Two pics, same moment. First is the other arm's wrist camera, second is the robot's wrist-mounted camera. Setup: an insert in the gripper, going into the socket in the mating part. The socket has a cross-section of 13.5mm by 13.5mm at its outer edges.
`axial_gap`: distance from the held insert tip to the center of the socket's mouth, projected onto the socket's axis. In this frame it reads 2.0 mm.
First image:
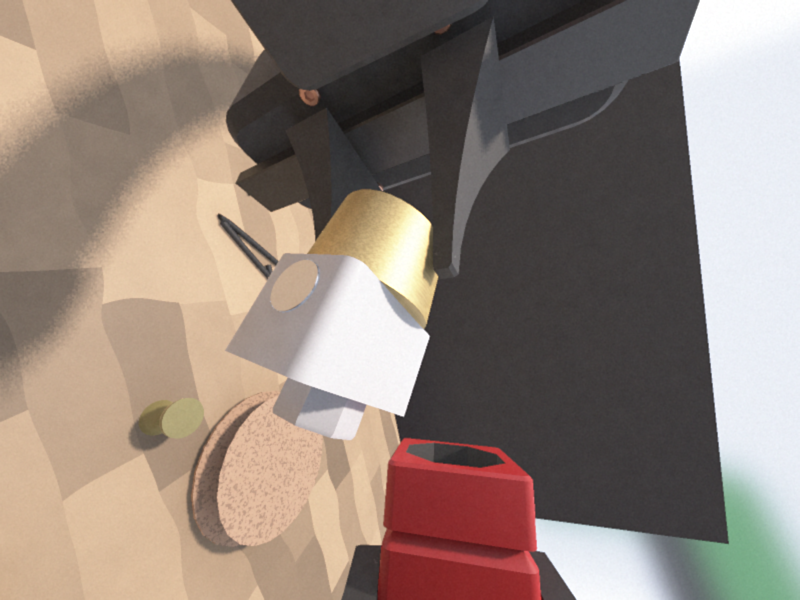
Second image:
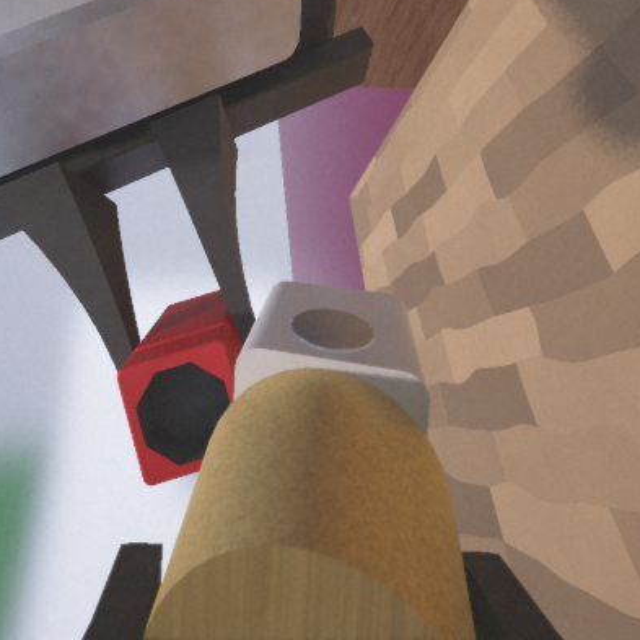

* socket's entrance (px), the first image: (453, 453)
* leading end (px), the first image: (312, 424)
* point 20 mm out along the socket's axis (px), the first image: (454, 321)
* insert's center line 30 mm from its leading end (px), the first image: (380, 268)
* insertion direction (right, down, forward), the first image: [-0.07, 0.95, -0.31]
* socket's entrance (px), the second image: (185, 413)
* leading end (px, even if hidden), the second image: (332, 373)
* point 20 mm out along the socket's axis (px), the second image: (152, 517)
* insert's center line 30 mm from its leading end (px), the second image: (312, 606)
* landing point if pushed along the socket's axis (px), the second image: (329, 367)
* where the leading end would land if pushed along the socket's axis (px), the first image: (310, 437)
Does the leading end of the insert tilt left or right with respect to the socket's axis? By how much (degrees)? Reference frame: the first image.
left, 16°
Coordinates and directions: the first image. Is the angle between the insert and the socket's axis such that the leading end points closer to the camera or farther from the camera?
closer
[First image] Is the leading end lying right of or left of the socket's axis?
left
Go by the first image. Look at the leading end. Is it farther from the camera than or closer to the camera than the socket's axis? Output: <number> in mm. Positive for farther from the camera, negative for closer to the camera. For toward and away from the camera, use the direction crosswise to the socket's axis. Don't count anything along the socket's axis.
3.8
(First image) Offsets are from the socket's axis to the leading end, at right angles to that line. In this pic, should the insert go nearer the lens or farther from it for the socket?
Nearer
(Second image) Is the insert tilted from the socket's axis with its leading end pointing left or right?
right
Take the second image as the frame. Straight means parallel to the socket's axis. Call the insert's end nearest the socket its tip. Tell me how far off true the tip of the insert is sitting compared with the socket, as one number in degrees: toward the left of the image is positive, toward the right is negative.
-13°
